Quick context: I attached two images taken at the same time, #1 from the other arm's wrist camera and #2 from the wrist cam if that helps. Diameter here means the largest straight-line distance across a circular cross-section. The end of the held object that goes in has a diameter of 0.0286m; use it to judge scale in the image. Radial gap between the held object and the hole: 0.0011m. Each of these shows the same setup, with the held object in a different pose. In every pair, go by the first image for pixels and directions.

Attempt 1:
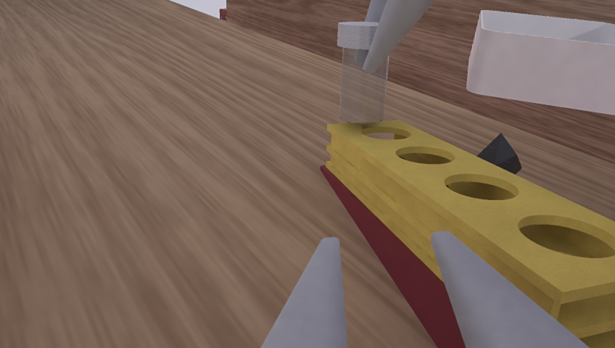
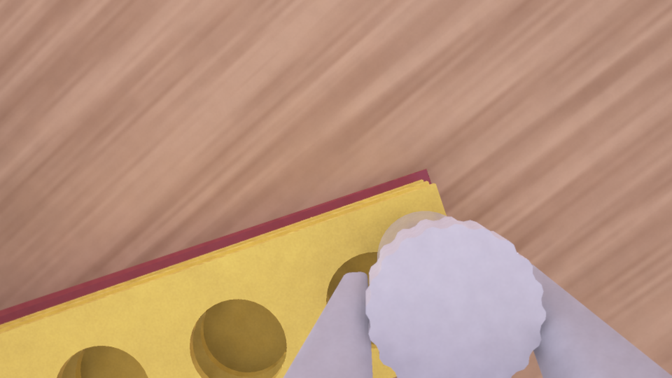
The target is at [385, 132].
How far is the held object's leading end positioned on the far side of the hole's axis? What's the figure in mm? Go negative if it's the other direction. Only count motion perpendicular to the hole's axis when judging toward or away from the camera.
+12.7

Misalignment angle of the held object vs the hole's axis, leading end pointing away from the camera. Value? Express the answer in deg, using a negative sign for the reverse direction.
+3

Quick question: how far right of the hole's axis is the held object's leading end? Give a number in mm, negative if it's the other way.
-16.3
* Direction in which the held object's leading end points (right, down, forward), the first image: [-0.02, 0.92, 0.39]
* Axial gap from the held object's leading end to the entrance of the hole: 5.2 mm

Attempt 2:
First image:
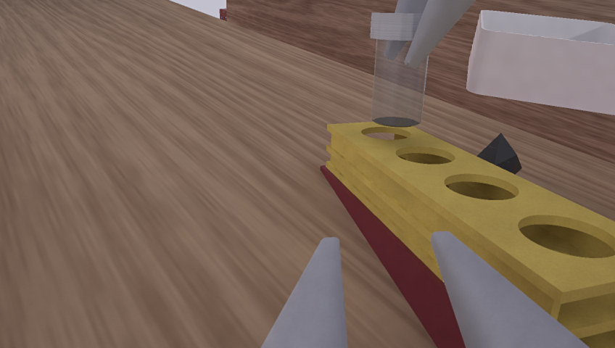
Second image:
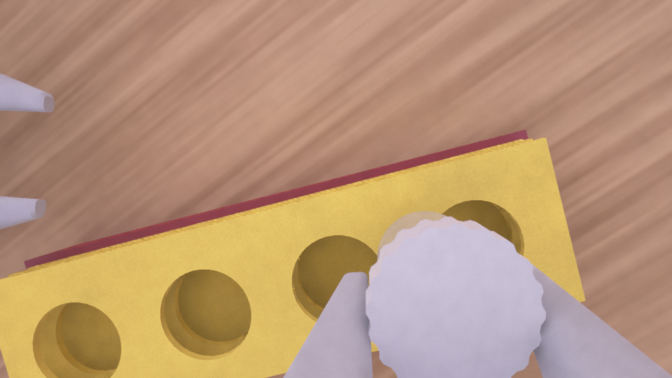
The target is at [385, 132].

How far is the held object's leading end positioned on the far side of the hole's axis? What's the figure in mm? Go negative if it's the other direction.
-16.9

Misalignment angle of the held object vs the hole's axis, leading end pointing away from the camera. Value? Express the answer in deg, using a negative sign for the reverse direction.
0

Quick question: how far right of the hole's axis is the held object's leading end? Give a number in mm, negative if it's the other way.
+5.3
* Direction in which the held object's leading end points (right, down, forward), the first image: [-0.02, 0.94, 0.35]
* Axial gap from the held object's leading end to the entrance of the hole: 11.4 mm

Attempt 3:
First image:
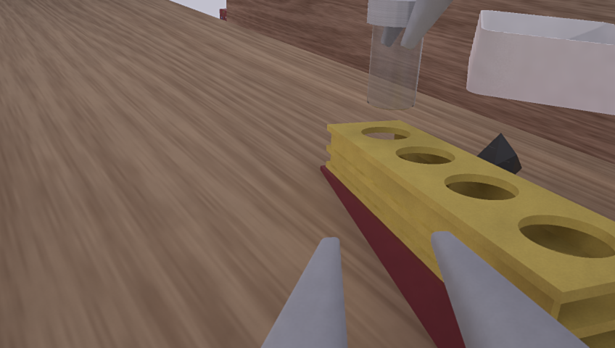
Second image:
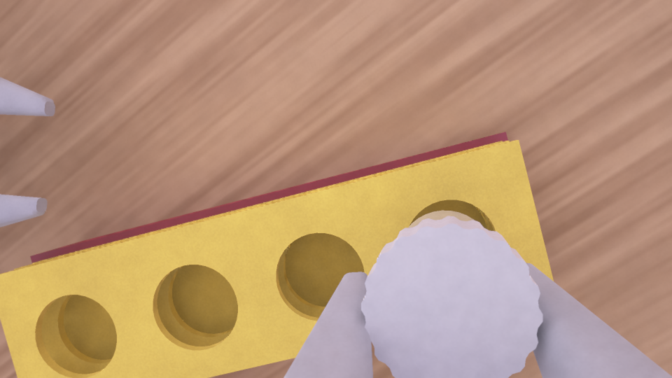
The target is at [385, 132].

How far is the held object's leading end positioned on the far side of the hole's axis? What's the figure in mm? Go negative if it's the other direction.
-3.8

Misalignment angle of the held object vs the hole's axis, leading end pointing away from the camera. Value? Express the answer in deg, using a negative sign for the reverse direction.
+5

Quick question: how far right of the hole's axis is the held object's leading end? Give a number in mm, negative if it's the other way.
+1.3
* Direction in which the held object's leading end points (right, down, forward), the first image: [-0.02, 0.90, 0.43]
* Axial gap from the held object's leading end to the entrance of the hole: 19.1 mm

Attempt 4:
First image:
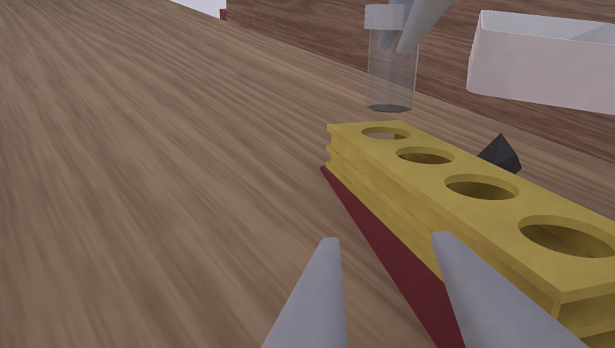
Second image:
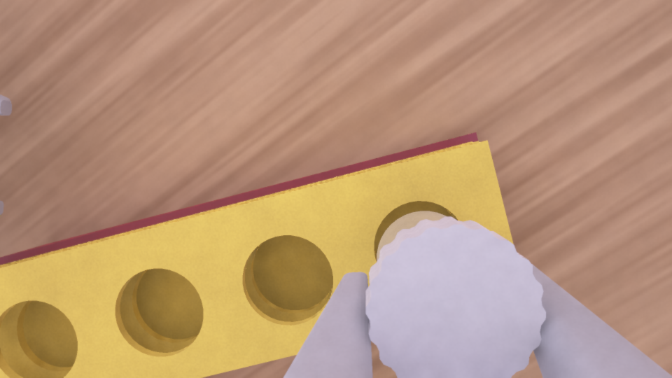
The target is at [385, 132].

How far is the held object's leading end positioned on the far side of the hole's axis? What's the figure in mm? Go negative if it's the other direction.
-0.4

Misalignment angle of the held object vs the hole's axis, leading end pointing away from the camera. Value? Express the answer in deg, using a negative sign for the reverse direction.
0

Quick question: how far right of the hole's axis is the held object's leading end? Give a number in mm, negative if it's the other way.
+0.5
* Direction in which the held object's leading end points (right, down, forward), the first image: [-0.02, 0.94, 0.35]
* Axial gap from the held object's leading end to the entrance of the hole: 15.7 mm
